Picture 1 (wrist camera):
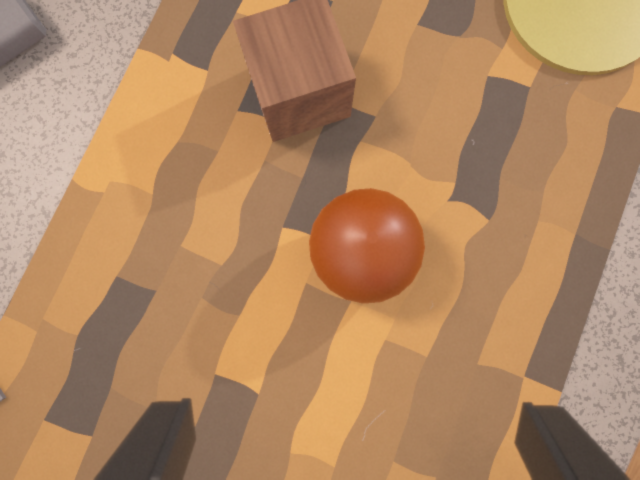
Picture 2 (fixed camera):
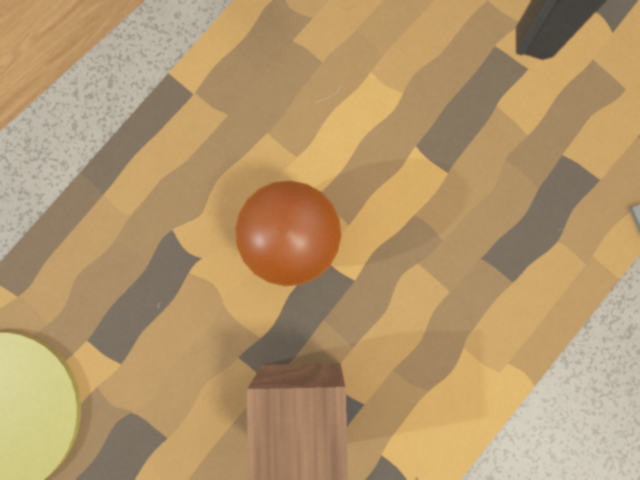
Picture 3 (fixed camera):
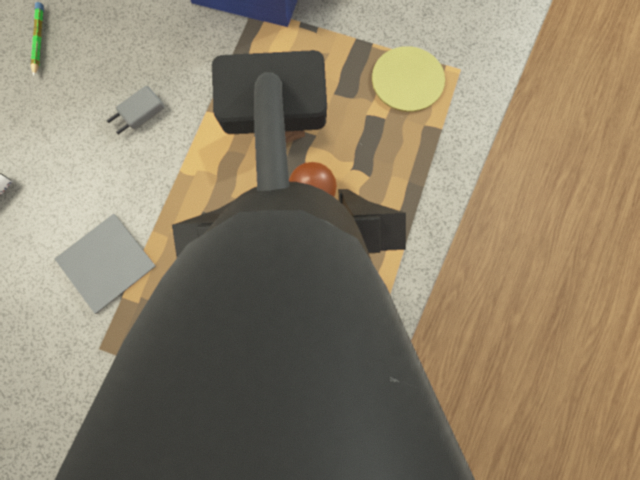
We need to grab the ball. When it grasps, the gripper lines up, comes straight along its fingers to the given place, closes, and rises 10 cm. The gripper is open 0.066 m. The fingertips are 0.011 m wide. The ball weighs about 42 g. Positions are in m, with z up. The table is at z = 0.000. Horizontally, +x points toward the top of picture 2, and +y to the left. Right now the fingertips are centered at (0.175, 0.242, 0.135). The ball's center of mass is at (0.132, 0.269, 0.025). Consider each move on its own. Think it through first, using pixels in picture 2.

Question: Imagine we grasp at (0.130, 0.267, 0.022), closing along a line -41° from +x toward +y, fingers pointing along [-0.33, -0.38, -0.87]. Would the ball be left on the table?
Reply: Open fingertips: (249, 287) and (337, 187)
Their height above the table: 0.022 m
Way in: clear.
The fingers overlap it by 0.030 m from their tips.
Width at the pads: 0.050 m
Once gripped, the pads press on it head-on.
Weight: about 42 g
Center of mass: (288, 233)
The pads can hold that.
Answer: No

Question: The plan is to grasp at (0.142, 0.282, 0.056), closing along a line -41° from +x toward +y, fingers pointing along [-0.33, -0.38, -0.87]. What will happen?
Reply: Open fingertips: (199, 263) and (304, 142)
Their height above the table: 0.056 m
Way in: clear.
Between the pads: nothing. They close 0.009 m short of it.
Answer: The fingers miss it, and close on air.
